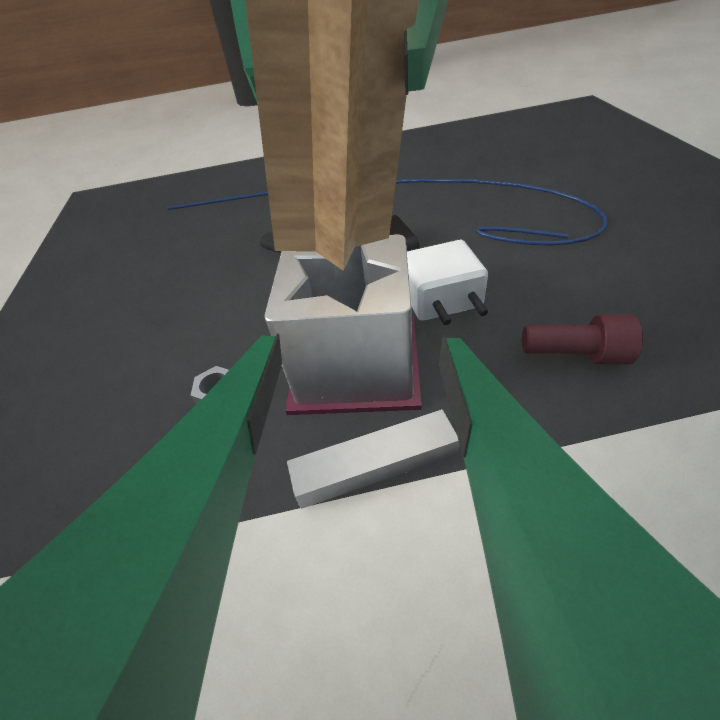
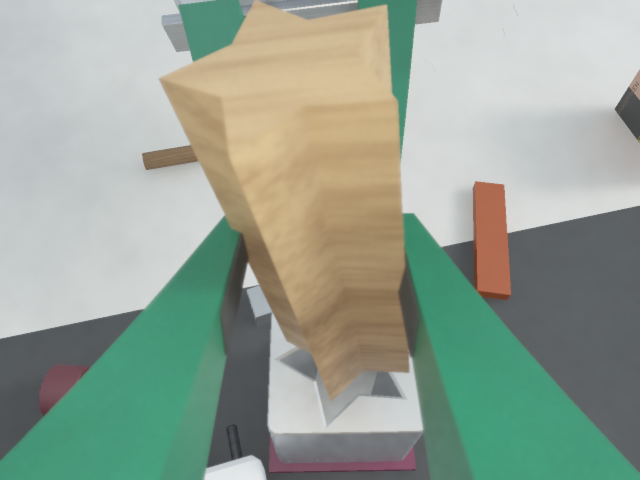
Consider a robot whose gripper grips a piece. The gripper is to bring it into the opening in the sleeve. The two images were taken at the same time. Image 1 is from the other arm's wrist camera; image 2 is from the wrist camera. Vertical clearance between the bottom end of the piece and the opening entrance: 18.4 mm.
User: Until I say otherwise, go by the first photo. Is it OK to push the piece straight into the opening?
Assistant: No. Swing the piece's top 9° to the left and 4° further from the camera, pivoting on its tip. Move the piece 1.4 mm to the right. Then guide it straight in.
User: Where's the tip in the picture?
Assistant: [329, 233]
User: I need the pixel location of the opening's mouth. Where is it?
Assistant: [340, 273]
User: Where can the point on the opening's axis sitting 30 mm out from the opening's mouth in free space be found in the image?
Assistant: [328, 203]
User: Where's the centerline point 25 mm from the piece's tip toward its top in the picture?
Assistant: [329, 167]
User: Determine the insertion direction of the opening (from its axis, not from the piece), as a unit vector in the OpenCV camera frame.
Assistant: [0.11, 0.68, 0.73]
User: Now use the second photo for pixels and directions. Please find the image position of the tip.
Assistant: [351, 337]
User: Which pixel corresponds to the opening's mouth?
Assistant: [345, 358]
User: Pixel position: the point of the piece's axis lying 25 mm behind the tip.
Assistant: [342, 301]
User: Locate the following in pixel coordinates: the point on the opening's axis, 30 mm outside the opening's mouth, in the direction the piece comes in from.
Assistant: [349, 324]
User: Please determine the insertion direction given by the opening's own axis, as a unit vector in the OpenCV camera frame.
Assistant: [-0.01, 0.55, 0.84]
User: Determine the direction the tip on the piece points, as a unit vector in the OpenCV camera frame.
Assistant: [0.15, 0.58, 0.80]
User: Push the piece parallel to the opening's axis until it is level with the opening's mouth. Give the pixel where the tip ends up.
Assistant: [348, 357]
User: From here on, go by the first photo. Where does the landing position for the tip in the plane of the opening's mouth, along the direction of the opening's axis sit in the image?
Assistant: [336, 274]
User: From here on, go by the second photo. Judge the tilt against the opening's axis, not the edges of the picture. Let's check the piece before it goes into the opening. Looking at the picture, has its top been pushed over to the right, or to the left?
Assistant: Left
